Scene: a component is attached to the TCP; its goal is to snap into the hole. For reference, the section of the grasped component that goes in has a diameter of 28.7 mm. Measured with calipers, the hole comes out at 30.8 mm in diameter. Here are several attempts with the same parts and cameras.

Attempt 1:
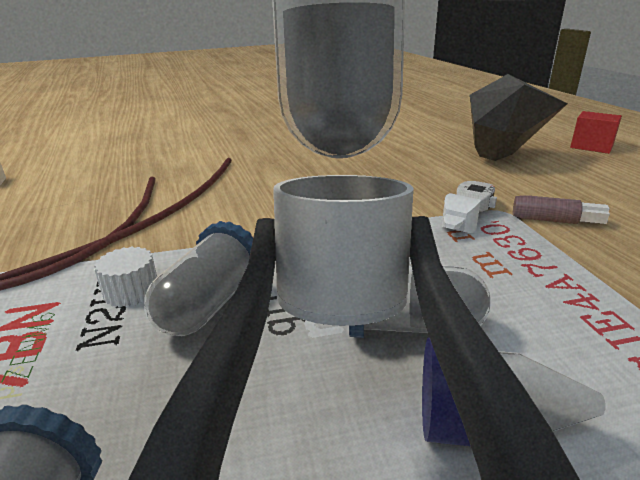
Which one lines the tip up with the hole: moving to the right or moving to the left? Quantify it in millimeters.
right, 1 mm
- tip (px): (340, 156)
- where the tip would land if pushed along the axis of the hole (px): (340, 185)

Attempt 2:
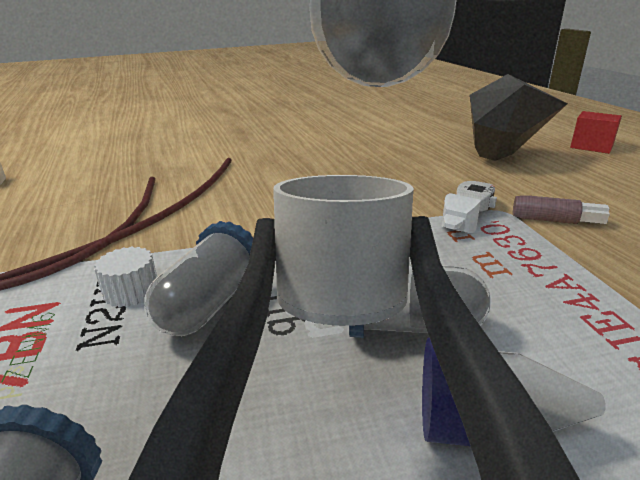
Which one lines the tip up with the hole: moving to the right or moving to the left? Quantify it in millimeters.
left, 7 mm
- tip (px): (374, 85)
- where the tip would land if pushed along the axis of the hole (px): (371, 193)

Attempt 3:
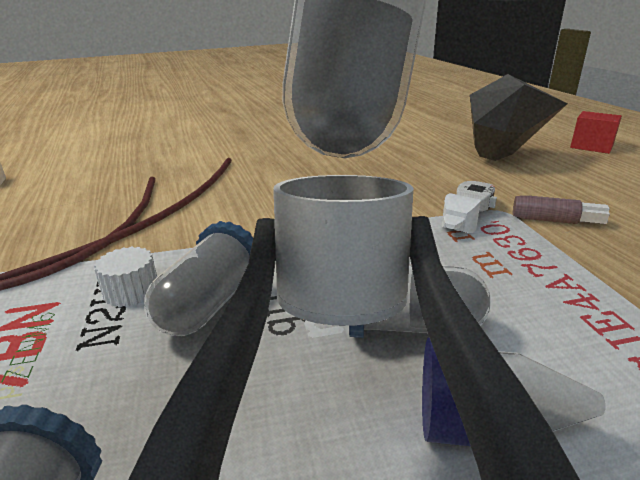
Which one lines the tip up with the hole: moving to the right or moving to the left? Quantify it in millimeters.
right, 2 mm
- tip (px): (333, 156)
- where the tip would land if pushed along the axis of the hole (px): (333, 187)

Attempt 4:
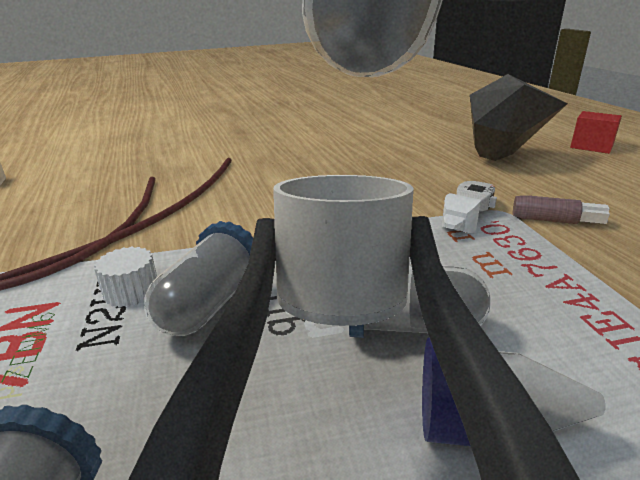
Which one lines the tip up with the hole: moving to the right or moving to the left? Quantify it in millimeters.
left, 2 mm
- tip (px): (352, 72)
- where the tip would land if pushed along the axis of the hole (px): (351, 185)

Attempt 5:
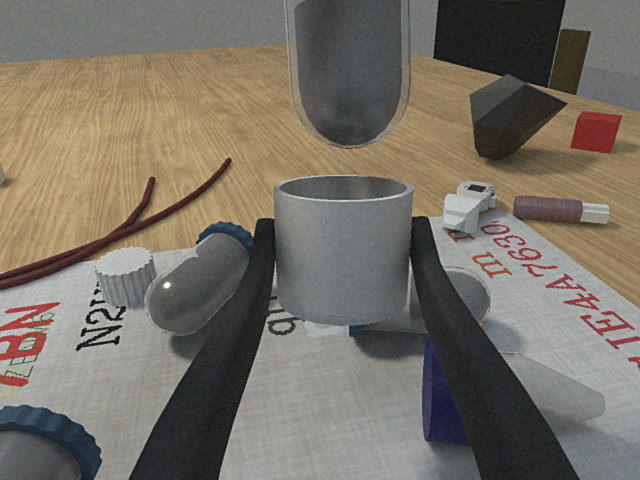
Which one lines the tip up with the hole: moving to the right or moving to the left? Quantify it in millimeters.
left, 2 mm
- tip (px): (352, 148)
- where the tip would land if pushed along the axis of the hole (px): (351, 184)

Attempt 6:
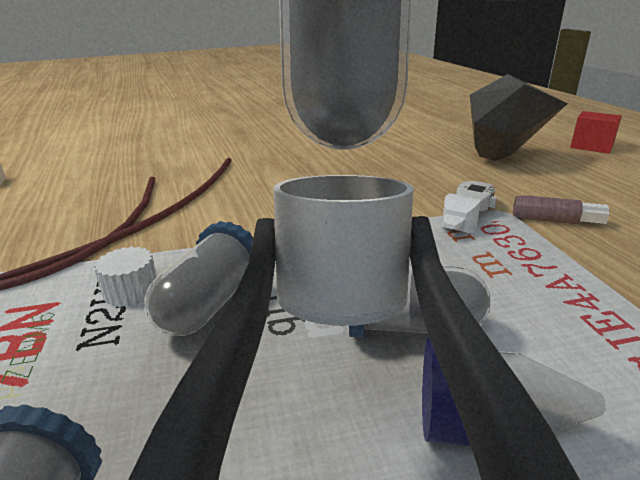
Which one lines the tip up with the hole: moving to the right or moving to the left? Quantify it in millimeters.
0 mm
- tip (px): (343, 148)
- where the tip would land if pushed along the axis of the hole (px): (342, 186)

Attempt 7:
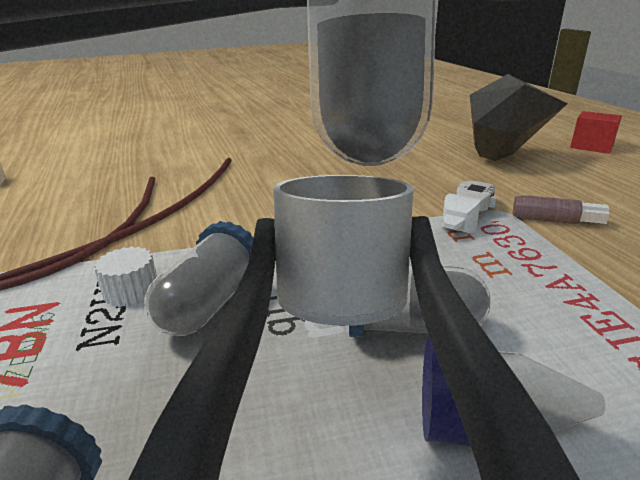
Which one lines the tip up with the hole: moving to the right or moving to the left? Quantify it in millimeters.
left, 7 mm
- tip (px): (370, 164)
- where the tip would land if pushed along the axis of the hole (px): (370, 184)

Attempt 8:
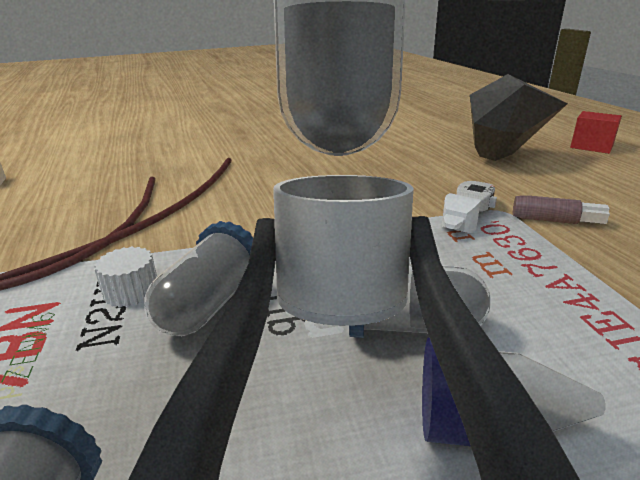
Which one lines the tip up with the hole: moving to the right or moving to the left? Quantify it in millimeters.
right, 1 mm
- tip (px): (338, 153)
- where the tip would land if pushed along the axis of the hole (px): (338, 185)
